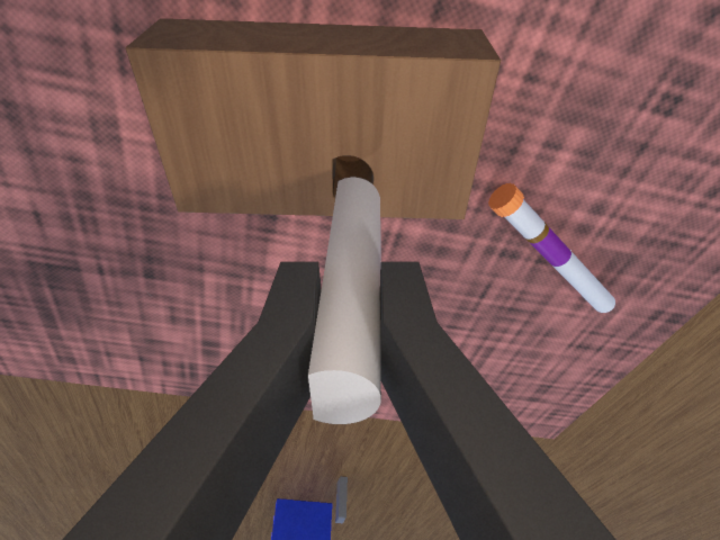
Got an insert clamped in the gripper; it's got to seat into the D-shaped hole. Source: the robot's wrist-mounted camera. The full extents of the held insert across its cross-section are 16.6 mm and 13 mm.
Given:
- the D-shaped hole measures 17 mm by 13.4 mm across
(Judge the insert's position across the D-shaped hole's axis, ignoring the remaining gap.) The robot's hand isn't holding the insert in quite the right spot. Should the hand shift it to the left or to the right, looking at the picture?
It should shift it to the left.
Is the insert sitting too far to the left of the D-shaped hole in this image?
No
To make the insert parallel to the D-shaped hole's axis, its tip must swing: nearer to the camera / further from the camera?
nearer
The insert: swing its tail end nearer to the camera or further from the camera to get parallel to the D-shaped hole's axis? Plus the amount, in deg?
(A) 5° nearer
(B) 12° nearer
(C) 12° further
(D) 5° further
D
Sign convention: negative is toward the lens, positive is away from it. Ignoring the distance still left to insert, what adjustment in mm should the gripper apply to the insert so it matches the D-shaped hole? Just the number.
-1.5
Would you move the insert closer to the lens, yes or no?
Yes
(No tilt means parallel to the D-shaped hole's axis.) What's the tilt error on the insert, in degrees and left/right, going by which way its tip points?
2° right
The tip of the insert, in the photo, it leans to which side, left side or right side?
right
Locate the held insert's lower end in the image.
[354, 201]
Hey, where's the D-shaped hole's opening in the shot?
[347, 179]
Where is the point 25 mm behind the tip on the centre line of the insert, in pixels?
[349, 247]
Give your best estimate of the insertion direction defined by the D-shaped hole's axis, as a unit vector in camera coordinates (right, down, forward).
[0.00, -0.69, 0.72]
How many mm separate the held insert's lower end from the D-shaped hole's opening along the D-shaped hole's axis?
10.2 mm
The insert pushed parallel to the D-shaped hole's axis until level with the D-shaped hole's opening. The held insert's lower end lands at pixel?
[354, 183]
